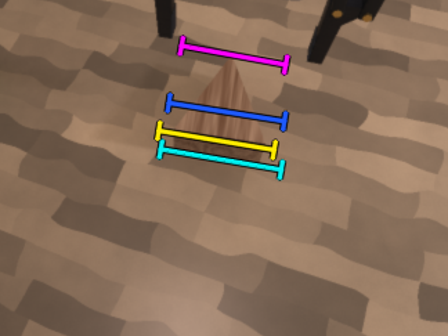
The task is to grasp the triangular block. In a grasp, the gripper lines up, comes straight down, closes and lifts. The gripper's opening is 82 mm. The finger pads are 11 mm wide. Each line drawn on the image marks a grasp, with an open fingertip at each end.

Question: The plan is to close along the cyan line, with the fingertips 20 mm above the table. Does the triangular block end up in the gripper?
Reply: No.
